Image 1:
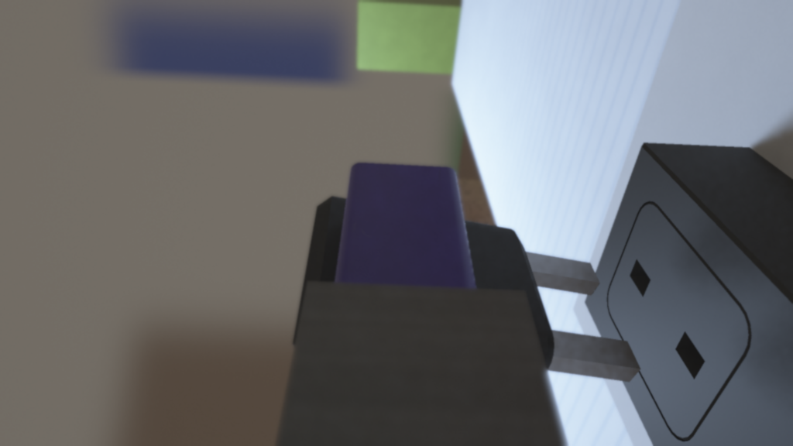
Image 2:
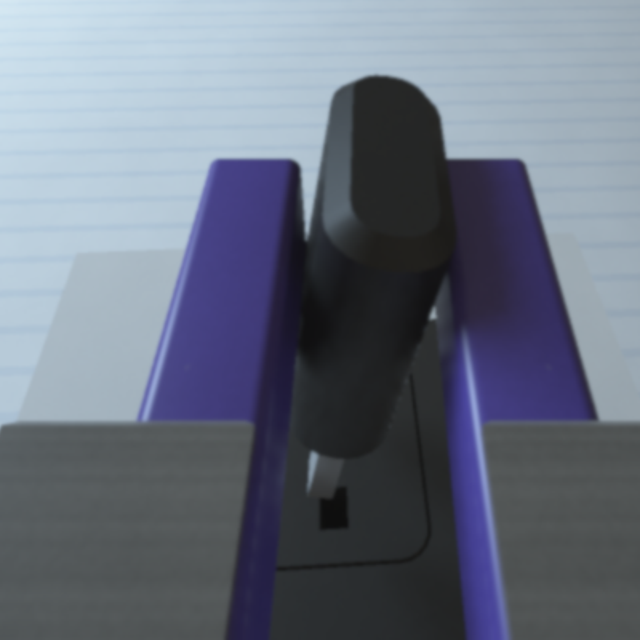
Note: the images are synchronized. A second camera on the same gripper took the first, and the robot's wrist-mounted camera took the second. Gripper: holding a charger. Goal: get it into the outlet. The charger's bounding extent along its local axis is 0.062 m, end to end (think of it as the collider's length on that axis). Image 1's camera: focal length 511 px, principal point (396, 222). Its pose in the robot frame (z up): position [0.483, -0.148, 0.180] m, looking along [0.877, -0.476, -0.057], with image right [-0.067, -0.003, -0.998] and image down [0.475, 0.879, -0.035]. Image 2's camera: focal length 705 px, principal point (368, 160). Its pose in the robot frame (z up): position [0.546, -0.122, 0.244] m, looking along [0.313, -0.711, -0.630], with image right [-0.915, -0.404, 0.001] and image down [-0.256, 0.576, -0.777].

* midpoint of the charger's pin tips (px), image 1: (610, 317)
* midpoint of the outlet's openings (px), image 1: (662, 313)
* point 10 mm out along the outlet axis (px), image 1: (614, 311)
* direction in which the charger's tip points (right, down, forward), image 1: [0.97, 0.17, 0.16]
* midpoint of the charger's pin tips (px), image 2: (323, 418)
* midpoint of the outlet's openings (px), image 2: (332, 448)
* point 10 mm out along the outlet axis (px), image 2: (330, 419)
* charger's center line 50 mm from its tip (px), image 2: (374, 215)
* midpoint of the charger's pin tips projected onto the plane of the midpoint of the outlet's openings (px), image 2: (325, 450)
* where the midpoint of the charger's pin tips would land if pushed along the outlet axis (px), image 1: (660, 318)

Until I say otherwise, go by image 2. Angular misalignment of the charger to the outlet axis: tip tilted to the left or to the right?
left

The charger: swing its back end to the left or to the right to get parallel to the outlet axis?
left

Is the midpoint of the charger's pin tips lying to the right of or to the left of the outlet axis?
left

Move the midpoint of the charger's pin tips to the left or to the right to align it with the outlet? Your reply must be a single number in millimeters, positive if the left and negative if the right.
-1.2

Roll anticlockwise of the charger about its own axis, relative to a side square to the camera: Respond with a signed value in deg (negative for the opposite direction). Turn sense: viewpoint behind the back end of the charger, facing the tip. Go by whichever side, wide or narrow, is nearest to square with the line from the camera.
+10

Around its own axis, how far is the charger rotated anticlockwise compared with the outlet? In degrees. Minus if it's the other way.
-3

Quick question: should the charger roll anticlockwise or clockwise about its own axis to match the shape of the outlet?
anticlockwise
